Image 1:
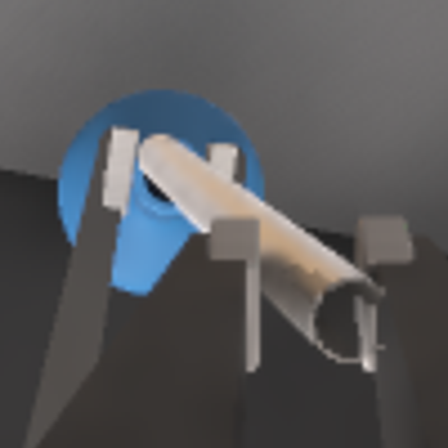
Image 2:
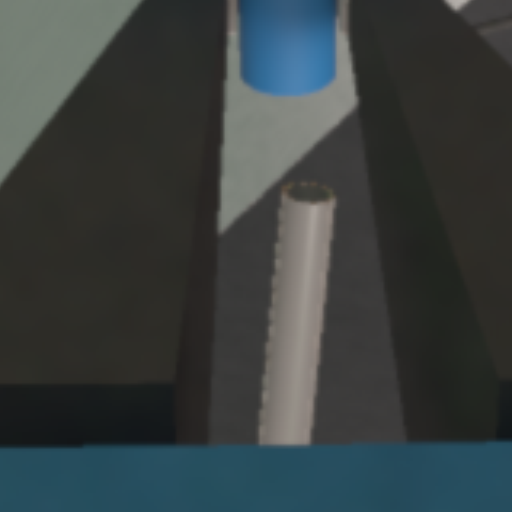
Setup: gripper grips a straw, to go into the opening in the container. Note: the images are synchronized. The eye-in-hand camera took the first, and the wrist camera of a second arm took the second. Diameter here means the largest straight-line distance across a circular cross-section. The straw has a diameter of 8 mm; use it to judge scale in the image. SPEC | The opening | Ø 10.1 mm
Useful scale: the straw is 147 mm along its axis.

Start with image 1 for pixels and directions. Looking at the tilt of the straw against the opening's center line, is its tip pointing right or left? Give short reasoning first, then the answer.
Tip at [160, 157]
50 mm back along its center line: [200, 191]
If it were straight, that would be at [172, 129]
The difference has a component of 28.6 px right
At about 6.85 px/mm, that's 28.6 / 6.85 = 4.2 mm
Its rear end leans asin(4.2 / 50) = 5° that way, so its tip points left
Final answer: Left

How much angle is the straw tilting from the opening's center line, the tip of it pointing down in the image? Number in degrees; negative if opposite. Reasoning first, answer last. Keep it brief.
Tip at [160, 157]
50 mm back along its center line: [200, 191]
If it were straight, that would be at [172, 129]
The difference has a component of 61.5 px down in the image
At about 6.82 px/mm, that's 61.5 / 6.82 = 9.0 mm
Its rear end leans asin(9.0 / 50) = 10° that way, so its tip points up in the image
Final answer: -10

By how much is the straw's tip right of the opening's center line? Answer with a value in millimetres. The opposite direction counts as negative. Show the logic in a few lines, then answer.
Tip at [160, 157], opening at [170, 176]
Gap along the axis ≈ 20.7 mm
Pushed straight in, it lands at [156, 166]
Its miss has a component of 14.3 px left
Scale that way ≈ 5.36 px/mm
Offset = 14.3 / 5.36 = 2.7 mm
Final answer: -2.7

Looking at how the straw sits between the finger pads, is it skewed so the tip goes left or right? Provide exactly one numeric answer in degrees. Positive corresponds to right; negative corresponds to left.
-11
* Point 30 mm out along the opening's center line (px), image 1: [178, 163]
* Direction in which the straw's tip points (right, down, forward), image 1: [-0.20, -0.10, 0.97]
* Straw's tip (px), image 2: [308, 193]
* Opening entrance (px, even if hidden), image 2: [288, 75]
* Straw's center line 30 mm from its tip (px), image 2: [290, 376]
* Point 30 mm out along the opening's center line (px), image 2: [290, 251]
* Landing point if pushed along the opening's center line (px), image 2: [307, 70]
